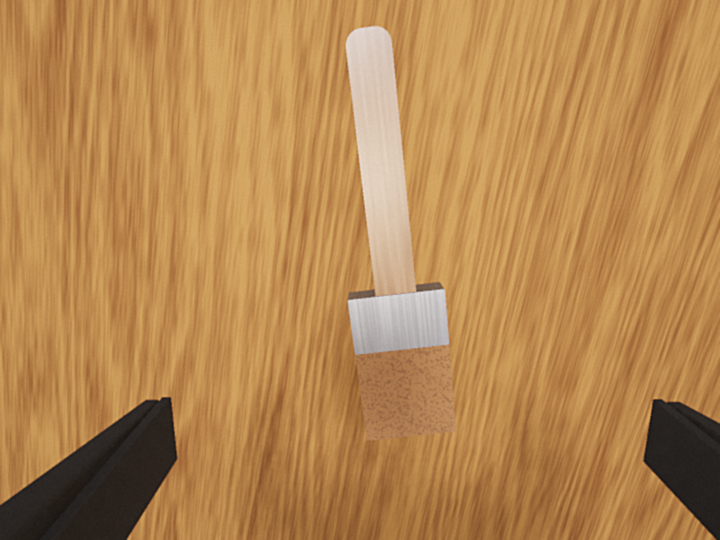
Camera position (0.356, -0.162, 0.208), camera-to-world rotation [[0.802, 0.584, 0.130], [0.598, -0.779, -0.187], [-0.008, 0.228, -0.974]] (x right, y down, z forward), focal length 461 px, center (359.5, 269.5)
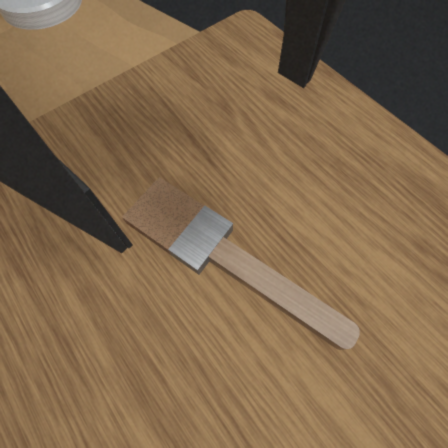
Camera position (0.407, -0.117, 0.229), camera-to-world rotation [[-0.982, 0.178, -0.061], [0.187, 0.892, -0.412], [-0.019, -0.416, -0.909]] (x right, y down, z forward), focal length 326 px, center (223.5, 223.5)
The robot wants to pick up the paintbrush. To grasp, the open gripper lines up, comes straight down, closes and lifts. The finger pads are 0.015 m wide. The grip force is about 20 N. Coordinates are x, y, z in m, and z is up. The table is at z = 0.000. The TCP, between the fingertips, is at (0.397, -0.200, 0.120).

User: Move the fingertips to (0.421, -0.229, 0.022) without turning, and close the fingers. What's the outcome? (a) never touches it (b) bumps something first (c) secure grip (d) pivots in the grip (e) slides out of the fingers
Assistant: a

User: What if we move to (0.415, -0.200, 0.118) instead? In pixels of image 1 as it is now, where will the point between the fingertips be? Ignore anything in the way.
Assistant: (469, 464)

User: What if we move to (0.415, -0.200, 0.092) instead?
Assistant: (448, 406)

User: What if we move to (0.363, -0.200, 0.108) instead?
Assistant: (288, 320)

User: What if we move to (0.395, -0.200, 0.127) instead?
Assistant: (404, 443)

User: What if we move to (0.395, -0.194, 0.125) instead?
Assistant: (423, 414)

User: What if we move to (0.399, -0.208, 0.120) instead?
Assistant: (393, 458)

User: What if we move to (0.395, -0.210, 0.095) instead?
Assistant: (372, 399)
